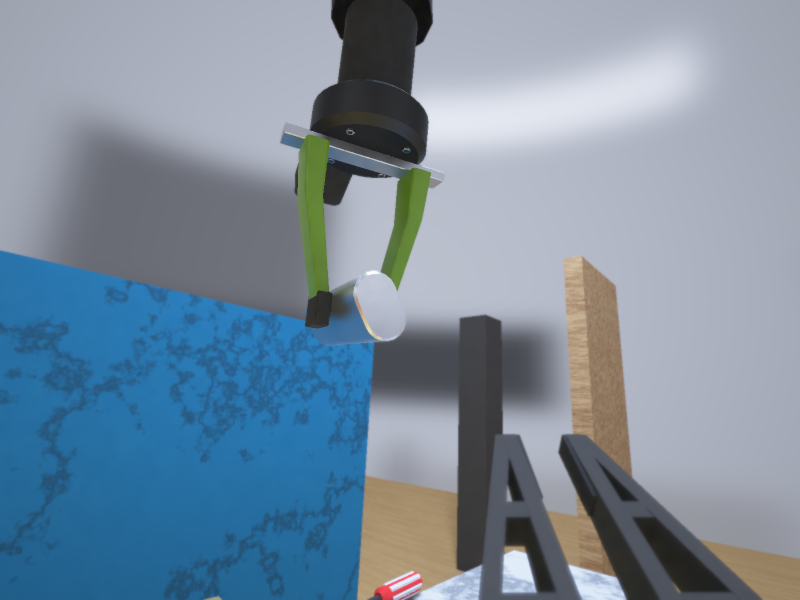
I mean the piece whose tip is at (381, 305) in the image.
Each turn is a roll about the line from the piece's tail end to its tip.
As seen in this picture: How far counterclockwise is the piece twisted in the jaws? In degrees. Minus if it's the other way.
+30.7
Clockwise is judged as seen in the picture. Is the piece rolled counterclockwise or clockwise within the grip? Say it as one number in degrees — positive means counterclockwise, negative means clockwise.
+30.7
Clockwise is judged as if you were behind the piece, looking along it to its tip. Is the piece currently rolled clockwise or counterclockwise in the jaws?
Clockwise
